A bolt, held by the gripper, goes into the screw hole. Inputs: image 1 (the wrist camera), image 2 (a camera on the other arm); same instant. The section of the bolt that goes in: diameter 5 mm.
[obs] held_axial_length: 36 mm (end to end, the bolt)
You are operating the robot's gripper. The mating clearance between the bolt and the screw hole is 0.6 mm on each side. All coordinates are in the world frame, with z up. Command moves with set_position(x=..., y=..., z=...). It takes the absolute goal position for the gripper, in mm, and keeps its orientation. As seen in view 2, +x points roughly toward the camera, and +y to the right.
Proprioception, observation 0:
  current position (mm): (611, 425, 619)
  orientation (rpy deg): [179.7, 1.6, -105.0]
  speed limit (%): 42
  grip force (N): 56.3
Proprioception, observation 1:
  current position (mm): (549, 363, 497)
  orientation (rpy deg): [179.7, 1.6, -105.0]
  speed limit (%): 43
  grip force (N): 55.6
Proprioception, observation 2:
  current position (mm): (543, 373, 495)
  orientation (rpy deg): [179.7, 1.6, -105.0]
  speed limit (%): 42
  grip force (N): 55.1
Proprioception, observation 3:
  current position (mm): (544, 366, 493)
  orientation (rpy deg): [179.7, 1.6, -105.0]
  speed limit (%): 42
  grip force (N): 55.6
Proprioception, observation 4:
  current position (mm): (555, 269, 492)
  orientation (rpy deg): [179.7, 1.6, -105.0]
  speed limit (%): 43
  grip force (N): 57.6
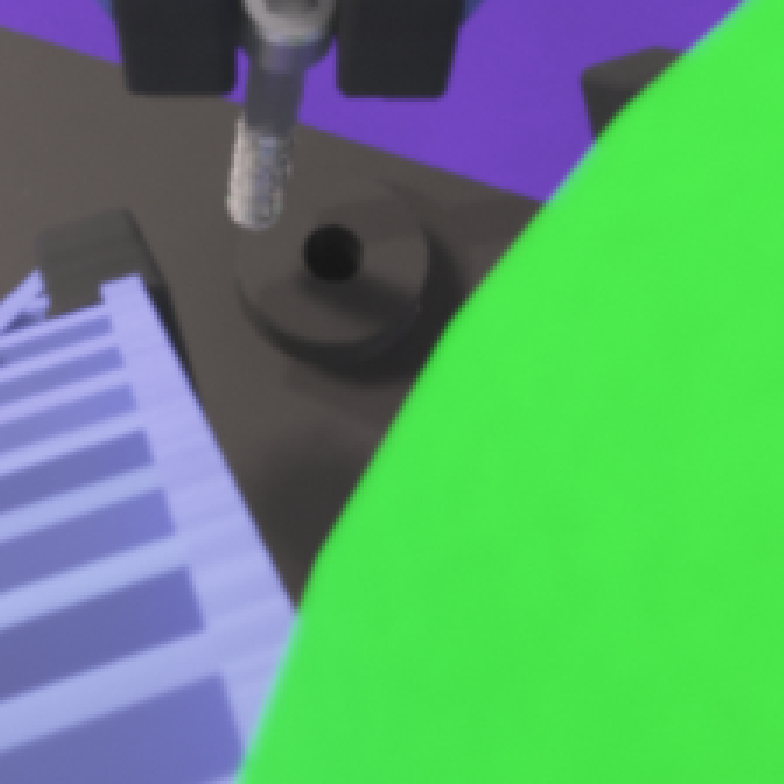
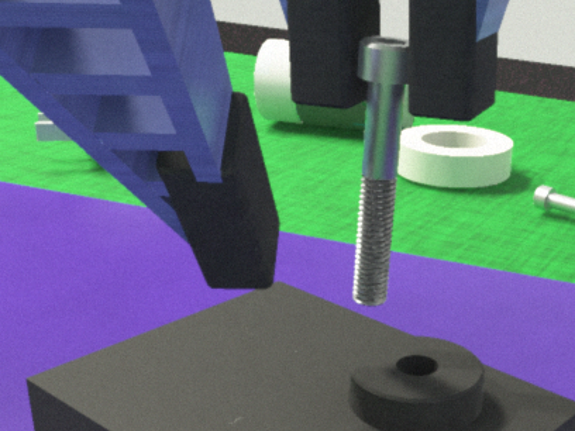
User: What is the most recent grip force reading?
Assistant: 57.6 N
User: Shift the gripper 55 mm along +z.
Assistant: set_position(x=555, y=269, z=547)
